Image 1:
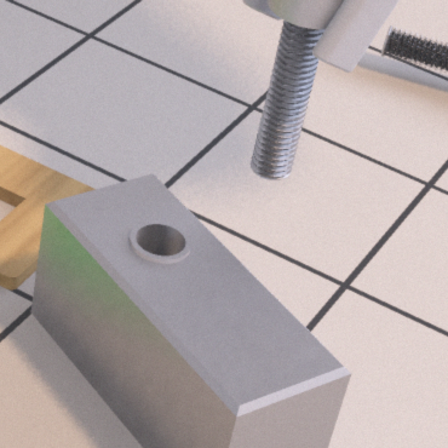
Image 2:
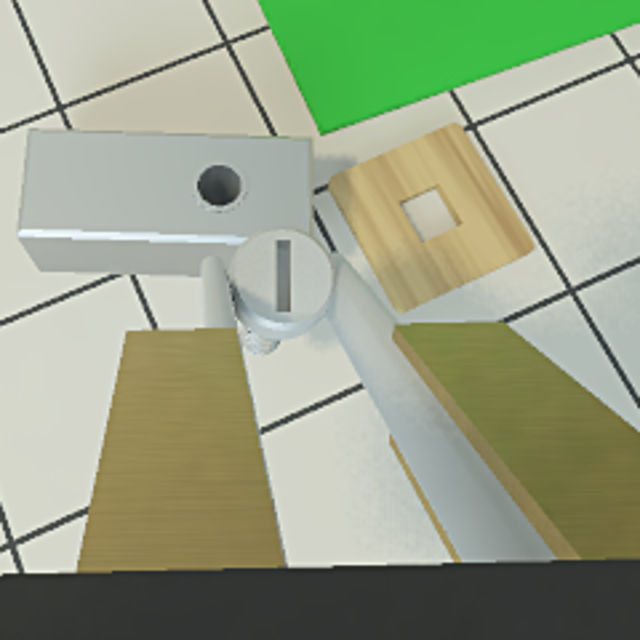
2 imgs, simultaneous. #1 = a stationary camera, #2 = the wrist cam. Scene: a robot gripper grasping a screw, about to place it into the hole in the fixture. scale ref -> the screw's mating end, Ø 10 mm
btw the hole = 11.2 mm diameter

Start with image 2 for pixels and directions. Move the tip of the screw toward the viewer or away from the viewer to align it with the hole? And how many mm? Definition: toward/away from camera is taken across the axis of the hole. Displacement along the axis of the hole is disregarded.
Away, 36.4 mm
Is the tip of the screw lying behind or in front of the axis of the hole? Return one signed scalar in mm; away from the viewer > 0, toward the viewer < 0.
-36.4
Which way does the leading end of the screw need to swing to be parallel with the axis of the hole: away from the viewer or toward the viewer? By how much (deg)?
0°
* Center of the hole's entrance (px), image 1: x=160, y=239
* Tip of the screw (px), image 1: x=270, y=169
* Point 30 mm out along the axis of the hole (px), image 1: x=182, y=128
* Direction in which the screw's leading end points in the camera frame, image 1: [-0.12, 0.76, 0.64]
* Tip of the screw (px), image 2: x=259, y=335
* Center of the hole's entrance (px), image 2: x=219, y=185
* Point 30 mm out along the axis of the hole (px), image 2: x=223, y=135
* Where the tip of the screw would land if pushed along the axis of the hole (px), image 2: x=259, y=337
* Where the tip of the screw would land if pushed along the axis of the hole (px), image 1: x=269, y=173
